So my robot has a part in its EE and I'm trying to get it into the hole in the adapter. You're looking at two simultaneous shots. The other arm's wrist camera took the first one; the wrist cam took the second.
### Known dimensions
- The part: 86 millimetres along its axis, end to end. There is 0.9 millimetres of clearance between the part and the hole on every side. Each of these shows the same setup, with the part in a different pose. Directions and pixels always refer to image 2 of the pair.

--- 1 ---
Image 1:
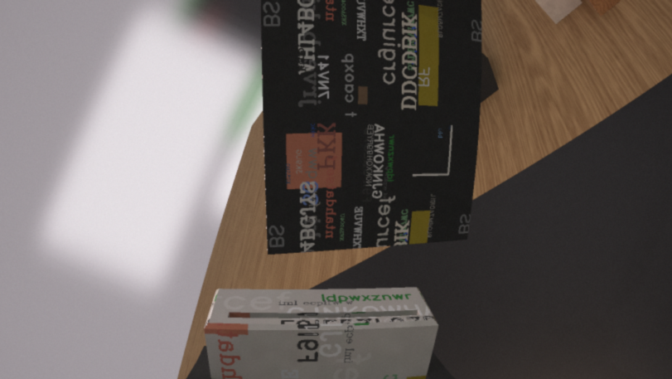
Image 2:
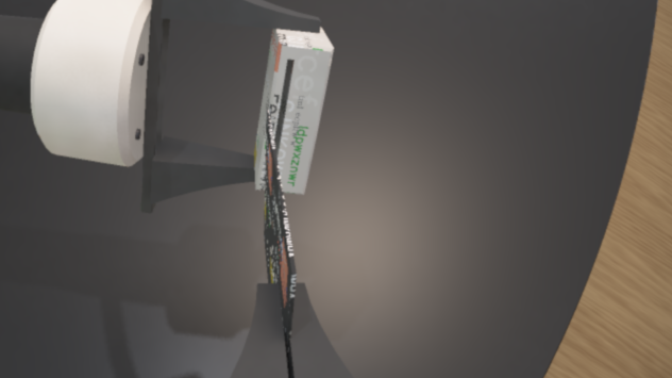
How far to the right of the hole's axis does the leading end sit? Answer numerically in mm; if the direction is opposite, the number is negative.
-7.6

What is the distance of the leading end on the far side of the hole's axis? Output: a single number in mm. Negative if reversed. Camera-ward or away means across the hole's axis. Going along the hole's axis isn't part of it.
9.6

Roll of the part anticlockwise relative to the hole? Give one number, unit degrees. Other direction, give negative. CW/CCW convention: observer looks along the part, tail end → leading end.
7

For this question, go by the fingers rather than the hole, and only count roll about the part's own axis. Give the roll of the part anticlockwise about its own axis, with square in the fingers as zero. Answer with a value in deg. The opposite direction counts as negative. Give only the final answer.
0

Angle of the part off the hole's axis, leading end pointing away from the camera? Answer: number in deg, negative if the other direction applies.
1

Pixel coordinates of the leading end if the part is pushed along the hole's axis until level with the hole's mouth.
(264, 147)

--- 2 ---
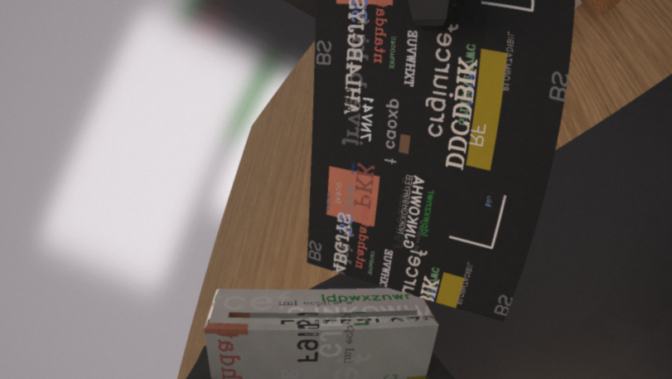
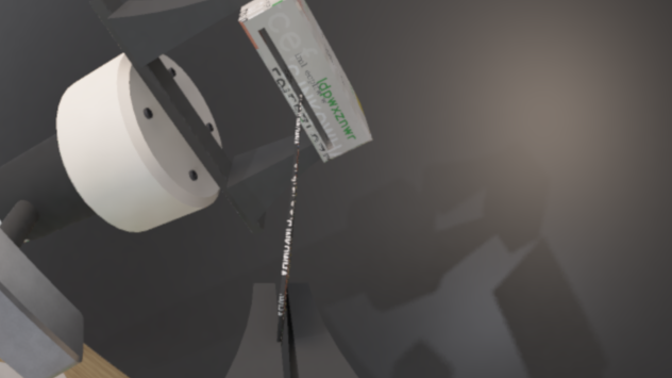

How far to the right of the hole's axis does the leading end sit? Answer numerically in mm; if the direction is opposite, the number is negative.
-2.6

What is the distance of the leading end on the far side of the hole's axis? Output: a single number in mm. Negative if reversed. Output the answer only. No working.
20.6

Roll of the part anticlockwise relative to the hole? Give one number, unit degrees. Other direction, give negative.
-30

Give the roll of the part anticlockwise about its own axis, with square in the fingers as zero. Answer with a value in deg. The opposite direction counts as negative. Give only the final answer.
0

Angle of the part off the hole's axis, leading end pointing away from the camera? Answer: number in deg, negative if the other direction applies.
-3

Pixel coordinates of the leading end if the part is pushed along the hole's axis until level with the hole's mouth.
(295, 141)

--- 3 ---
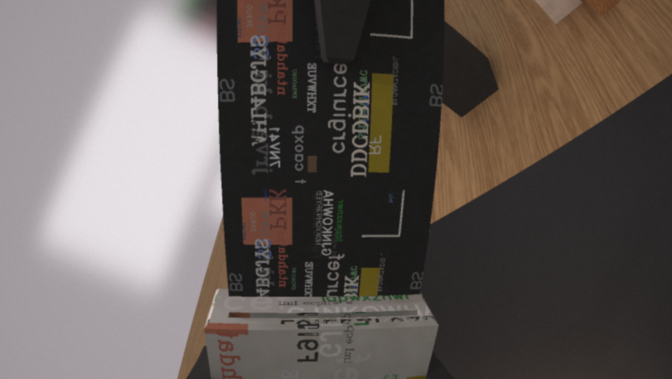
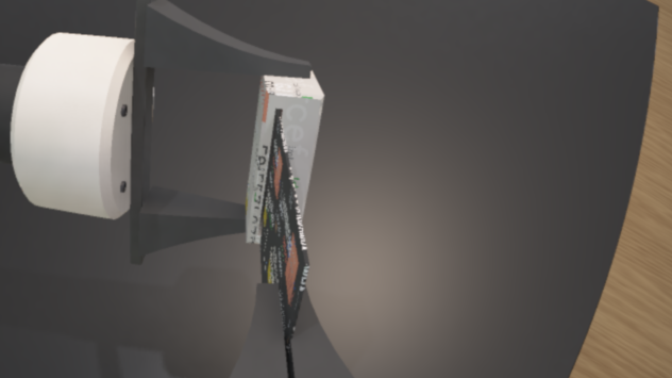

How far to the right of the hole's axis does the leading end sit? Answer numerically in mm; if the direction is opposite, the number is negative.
-0.3

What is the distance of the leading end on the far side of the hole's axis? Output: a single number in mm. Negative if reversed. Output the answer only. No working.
-0.3

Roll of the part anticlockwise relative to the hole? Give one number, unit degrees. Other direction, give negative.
0

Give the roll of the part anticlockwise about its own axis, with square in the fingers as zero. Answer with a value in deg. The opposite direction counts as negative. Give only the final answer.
-6

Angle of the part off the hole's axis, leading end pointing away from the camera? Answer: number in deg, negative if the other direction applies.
0

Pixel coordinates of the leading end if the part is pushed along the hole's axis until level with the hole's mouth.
(268, 175)
